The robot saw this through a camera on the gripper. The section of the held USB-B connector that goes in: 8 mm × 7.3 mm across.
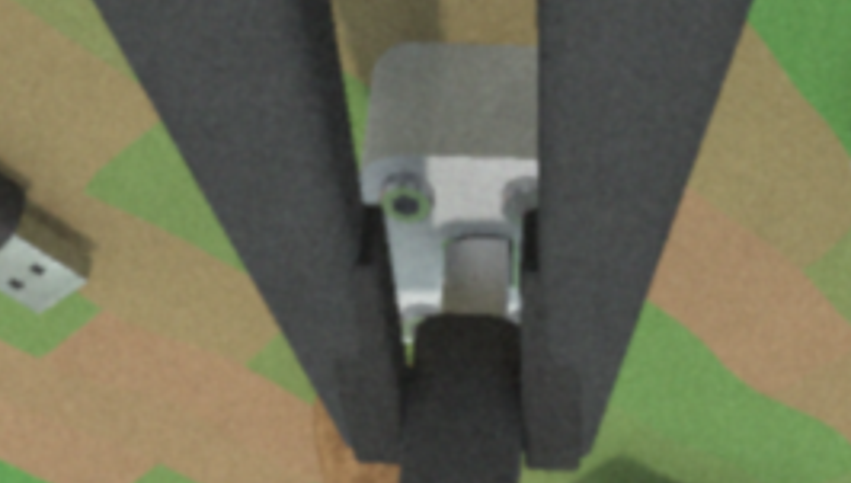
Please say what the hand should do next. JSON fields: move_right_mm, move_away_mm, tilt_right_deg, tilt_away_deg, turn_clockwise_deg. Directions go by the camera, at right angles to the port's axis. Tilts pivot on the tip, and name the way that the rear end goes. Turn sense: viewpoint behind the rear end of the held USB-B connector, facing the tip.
{"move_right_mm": 0.2, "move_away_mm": 2.5, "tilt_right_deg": 0, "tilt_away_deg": 0, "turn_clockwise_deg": 0}
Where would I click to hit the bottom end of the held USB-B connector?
(478, 260)
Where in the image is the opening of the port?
(480, 261)
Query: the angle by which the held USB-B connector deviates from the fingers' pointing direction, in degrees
90.1 deg
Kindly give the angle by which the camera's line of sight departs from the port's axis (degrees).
49.4 deg
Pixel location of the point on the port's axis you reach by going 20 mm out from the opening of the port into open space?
(469, 400)
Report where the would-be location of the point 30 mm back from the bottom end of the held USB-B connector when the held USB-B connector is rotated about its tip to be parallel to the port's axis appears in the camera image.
(460, 480)
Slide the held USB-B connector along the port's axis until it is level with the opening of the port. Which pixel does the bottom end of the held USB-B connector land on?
(480, 246)
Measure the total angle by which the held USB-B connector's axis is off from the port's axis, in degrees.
0.1 deg
